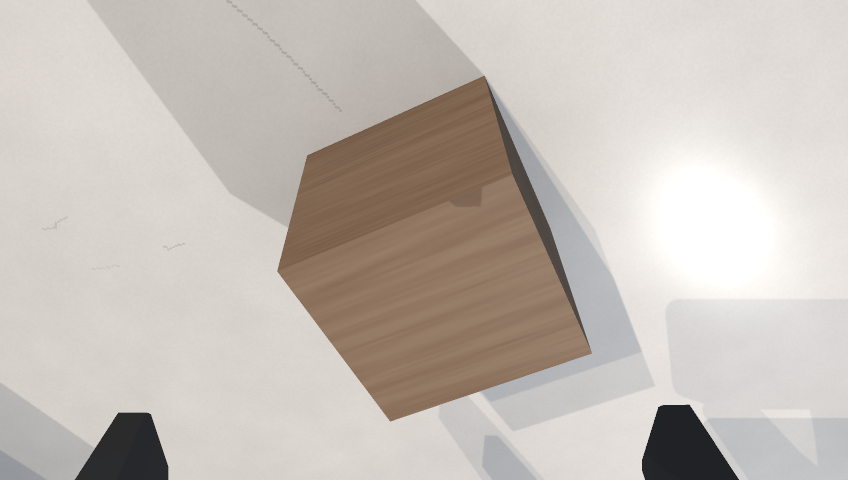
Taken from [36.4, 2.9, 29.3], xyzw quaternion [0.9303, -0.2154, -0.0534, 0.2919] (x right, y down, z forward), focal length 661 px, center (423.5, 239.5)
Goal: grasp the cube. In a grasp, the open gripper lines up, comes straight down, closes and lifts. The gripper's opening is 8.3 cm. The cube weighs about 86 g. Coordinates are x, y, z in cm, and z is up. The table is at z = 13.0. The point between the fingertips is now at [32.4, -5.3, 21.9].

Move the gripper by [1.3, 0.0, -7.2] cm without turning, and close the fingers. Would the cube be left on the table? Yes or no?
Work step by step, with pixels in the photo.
Open fingertips: [288, 194] and [613, 192]
Their height above the table: 1.7 cm
Way in: clear.
The fingers overlap it by 3.5 cm from their tips.
Width at the pads: 6.1 cm
Once gripped, the pads press on it about 10° from head-on.
Weight: about 86 g
Center of mass: [438, 246], 1.2 cm horizontally from the middle of where it's gripped
The pads can hold that.
Answer: No

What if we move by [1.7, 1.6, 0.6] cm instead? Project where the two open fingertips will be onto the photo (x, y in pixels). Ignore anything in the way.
[171, 372] and [746, 365]

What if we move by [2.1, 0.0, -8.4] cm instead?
[318, 159] and [628, 158]
